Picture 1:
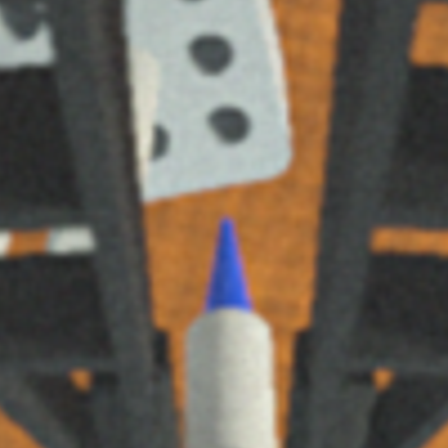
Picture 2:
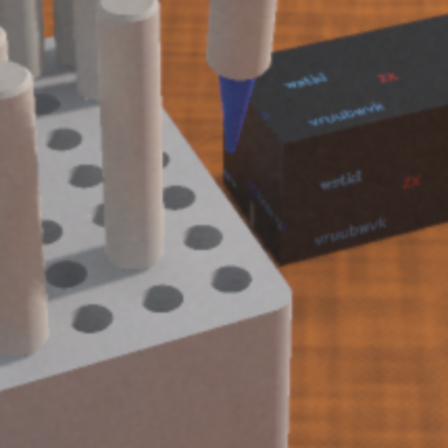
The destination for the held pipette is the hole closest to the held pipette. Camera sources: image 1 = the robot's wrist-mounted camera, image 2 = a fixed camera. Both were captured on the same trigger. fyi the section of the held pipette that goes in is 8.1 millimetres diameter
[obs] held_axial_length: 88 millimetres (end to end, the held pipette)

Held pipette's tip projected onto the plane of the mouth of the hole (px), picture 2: (230, 282)
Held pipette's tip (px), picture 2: (230, 149)
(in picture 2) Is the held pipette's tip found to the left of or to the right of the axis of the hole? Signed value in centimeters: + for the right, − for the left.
-0.01
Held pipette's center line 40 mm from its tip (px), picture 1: (229, 411)
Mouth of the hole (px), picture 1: (228, 126)
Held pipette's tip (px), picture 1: (225, 221)
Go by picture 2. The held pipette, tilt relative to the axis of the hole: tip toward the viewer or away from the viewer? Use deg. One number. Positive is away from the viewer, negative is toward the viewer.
11
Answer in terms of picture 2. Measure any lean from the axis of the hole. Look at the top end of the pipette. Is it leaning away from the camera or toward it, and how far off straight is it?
Toward the camera, 11 degrees
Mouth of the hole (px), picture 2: (230, 279)
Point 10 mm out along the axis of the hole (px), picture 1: (227, 149)
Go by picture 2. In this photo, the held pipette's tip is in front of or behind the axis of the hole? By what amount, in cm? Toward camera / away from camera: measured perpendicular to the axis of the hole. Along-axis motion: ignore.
In front, 0.09 cm
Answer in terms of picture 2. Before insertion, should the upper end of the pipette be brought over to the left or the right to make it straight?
left
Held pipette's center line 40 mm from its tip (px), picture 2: (243, 2)
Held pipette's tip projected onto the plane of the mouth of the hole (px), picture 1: (226, 130)
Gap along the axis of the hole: 3.42 cm
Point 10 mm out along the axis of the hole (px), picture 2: (230, 241)
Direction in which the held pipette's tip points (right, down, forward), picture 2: [-0.11, 0.71, 0.69]
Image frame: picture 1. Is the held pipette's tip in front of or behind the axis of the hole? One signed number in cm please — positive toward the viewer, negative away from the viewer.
-0.09
